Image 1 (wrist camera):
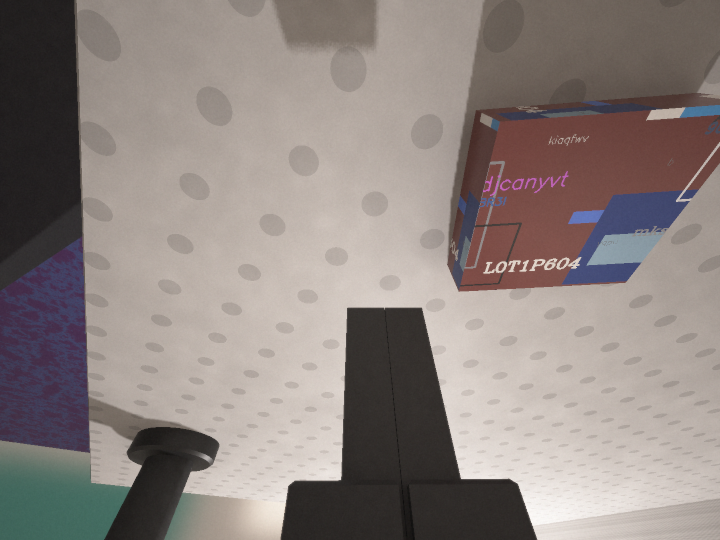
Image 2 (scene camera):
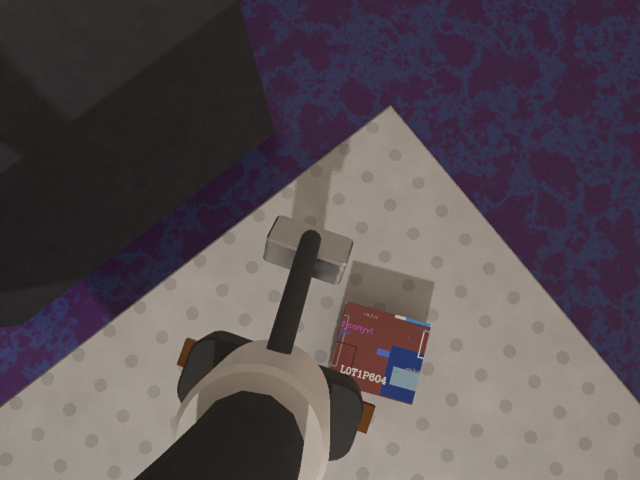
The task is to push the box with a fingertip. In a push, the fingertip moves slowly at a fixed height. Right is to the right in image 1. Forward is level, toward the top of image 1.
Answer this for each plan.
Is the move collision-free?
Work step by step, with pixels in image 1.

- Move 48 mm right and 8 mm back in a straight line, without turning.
Path of the gripper's tip: (383, 317) to (500, 329)
Height above the table: 47 mm to 47 mm
Nothing is in the way.
Answer: Yes.
